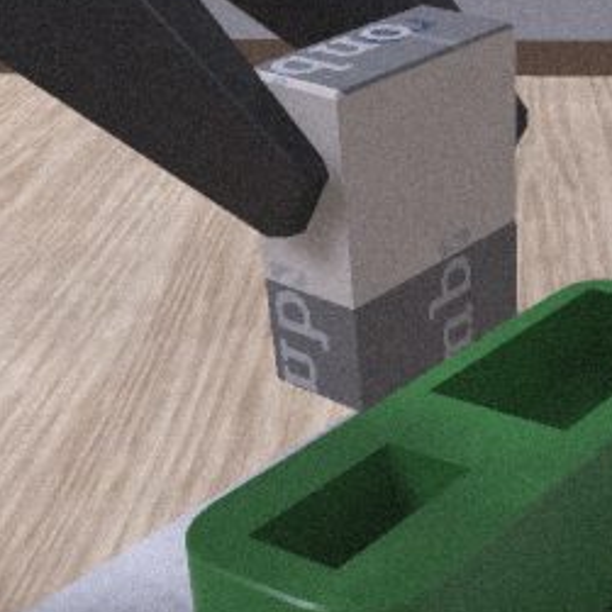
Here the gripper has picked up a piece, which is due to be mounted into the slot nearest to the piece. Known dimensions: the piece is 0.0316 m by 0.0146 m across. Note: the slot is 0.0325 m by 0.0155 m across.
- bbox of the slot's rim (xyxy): [246, 442, 472, 570]
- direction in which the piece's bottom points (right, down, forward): [0.02, 0.81, 0.58]
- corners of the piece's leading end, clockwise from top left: (283, 380), (435, 292), (511, 318), (362, 413)
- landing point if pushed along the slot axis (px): (406, 502)
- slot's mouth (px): (364, 501)
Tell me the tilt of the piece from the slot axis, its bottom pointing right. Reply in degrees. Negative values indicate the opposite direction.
2
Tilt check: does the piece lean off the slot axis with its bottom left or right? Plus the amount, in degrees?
2° right
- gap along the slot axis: 23.6 mm
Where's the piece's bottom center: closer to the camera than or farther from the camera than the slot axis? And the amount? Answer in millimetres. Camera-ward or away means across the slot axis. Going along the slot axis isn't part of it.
0.8 mm closer
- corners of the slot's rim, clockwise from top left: (246, 535), (388, 442), (472, 469), (336, 570)
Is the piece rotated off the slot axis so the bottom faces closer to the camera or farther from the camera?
farther
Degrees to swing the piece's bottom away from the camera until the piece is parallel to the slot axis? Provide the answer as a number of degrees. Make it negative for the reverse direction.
-5
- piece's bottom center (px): (401, 348)
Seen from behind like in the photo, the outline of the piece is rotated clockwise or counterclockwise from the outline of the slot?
clockwise
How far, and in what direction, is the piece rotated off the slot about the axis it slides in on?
5 degrees clockwise
